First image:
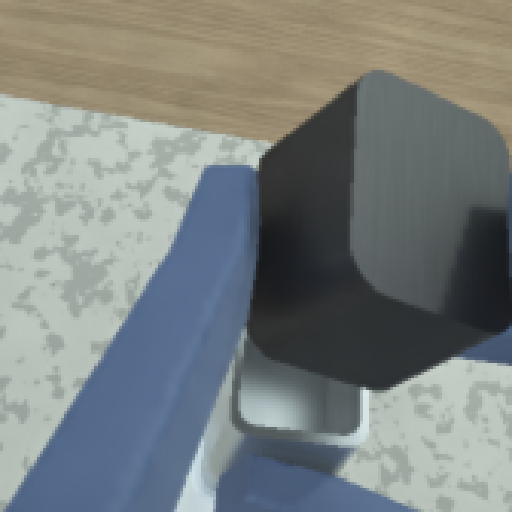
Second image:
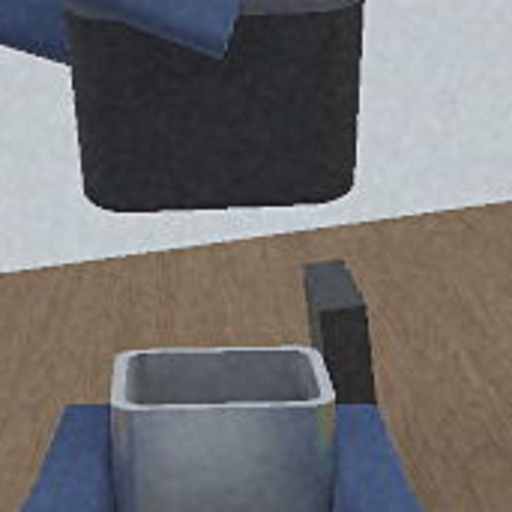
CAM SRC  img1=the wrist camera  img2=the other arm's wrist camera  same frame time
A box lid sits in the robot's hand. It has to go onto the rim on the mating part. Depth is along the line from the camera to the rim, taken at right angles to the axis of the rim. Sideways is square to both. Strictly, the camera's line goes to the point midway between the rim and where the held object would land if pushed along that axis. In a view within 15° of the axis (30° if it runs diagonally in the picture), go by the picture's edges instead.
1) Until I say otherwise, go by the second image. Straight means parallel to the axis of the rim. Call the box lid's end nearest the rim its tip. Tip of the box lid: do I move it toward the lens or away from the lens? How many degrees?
Toward the lens, 21°
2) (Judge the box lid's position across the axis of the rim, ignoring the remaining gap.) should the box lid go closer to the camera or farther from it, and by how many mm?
closer to the camera, 3.3 mm
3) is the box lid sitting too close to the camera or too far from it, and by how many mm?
too far from the camera, 3.3 mm
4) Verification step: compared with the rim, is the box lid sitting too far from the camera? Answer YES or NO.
YES
